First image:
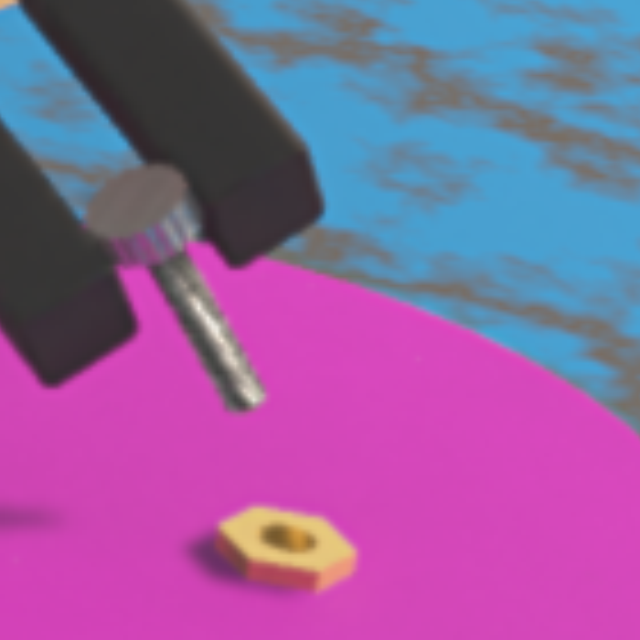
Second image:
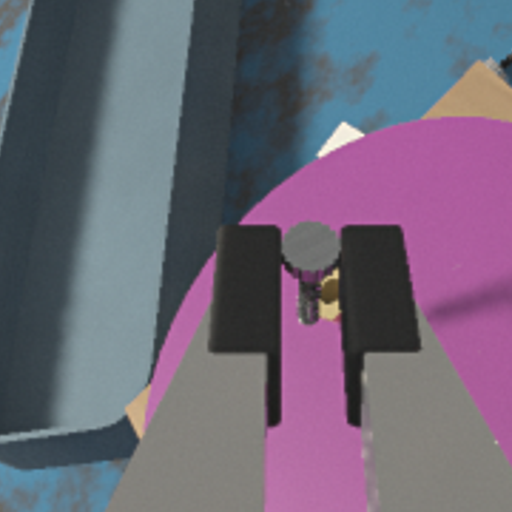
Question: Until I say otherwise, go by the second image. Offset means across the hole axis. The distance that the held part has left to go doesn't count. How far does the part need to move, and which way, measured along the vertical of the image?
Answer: 6.1 mm toward the top

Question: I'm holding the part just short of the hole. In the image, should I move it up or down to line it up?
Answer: up

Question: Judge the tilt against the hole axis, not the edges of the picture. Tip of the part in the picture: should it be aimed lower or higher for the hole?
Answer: higher

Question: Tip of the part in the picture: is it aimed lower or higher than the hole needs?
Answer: lower

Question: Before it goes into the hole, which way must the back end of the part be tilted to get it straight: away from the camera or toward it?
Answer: The back end must be tilted 26° away from the camera.

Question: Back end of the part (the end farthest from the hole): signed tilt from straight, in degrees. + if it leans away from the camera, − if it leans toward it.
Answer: -26°

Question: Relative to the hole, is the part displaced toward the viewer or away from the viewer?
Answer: Toward the viewer

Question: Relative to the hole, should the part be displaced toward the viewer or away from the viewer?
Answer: Away from the viewer

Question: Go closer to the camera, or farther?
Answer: Farther.
